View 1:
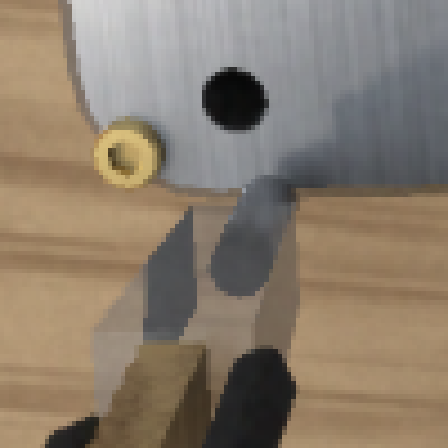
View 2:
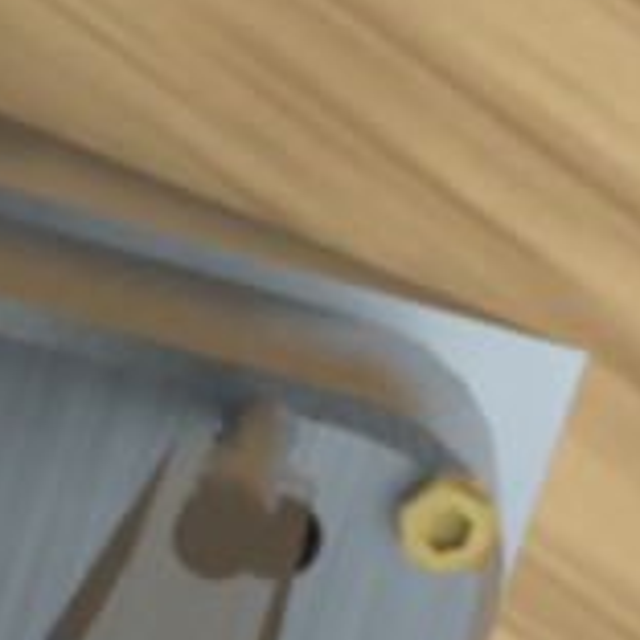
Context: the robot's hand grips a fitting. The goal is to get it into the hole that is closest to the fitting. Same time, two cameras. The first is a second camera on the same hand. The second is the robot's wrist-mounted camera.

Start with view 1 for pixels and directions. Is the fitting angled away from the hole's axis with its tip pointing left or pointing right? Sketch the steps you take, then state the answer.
Tip at x=269, y=201
30 mm back along its center line: x=207, y=340
If it were straight, that would be at x=164, y=358
The difference has a component of 42.5 px right
At about 13.18 px/mm, that's 42.5 / 13.18 = 3.2 mm
Its back end leans asin(3.2 / 30) = 6° that way, so its tip points left
Final answer: Left
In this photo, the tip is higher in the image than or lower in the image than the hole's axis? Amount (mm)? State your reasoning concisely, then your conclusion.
Tip at x=269, y=201, hole at x=234, y=100
Gap along the axis ≈ 3.5 mm
Pushed straight in, it lands at x=280, y=186
Its miss has a component of 84.0 px down in the image
Scale that way ≈ 10.85 px/mm
Offset = 84.0 / 10.85 = 7.7 mm
Final answer: 7.7 mm lower
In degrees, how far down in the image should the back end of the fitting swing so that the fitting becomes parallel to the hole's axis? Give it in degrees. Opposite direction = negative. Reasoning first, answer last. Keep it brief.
Tip at x=269, y=201
30 mm back along its center line: x=207, y=340
If it were straight, that would be at x=164, y=358
The difference has a component of 19.1 px up in the image
At about 12.43 px/mm, that's 19.1 / 12.43 = 1.5 mm
Its back end leans asin(1.5 / 30) = 3° that way, so its tip points down in the image
Final answer: 3
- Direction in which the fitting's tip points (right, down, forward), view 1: [0.00, -0.19, 0.98]
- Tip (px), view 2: x=260, y=432
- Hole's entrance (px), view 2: x=275, y=537
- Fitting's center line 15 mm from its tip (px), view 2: x=216, y=537
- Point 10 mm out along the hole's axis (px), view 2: x=267, y=607
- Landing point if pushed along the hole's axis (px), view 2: x=263, y=410
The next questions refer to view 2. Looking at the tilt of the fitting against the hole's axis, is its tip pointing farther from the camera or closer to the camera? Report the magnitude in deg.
1 deg closer
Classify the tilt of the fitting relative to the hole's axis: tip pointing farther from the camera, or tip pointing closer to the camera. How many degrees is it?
1 deg closer
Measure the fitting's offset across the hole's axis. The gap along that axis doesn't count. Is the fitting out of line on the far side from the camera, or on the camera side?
On the camera side, 8.4 mm.
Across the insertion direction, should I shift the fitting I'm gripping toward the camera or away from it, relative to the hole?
I should shift it away from the camera.
